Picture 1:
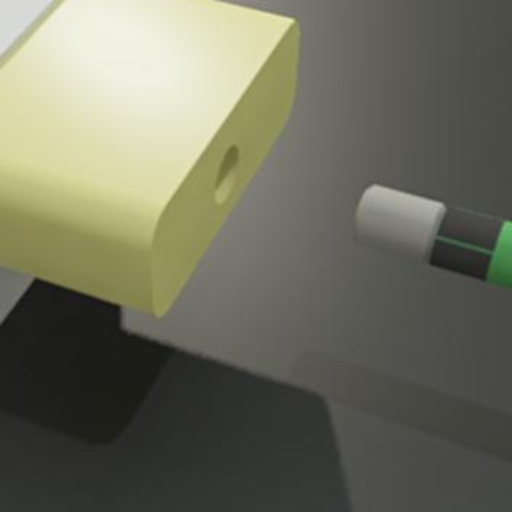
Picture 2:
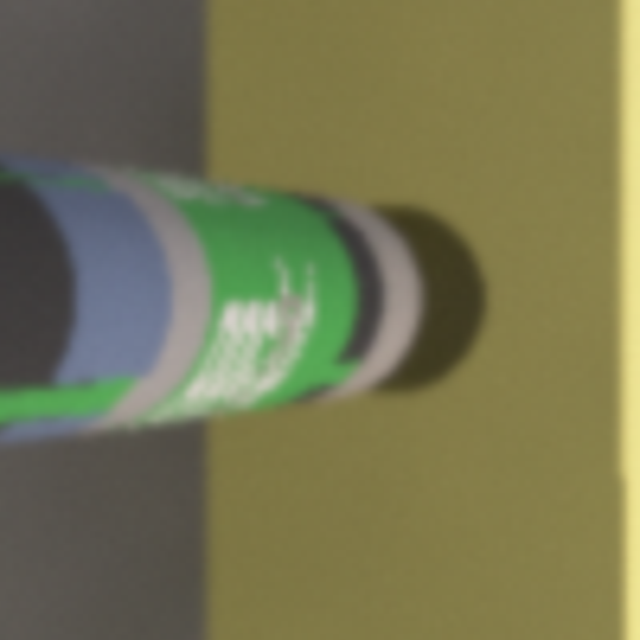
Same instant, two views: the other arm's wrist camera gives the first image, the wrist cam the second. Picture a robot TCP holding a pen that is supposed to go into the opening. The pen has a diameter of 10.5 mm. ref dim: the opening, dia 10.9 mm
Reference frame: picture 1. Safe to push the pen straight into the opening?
Yes. It's lined up and straight, so slide it straight in.
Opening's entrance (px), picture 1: [226, 174]
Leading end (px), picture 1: [360, 213]
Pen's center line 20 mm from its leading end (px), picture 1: [474, 245]
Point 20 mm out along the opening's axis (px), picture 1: [332, 204]
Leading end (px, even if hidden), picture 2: [321, 298]
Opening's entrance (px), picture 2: [390, 299]
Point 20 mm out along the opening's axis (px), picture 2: [338, 299]
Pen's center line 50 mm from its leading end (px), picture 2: [140, 298]
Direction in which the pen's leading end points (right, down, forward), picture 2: [0.15, 0.00, 0.99]
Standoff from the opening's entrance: 25.2 mm
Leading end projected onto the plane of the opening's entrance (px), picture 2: [389, 297]
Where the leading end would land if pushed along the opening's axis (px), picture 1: [226, 175]

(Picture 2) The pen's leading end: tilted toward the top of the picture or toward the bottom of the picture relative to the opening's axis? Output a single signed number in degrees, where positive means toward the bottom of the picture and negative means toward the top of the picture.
0

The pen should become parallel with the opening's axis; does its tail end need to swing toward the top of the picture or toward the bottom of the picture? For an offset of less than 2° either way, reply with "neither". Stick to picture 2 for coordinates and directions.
neither
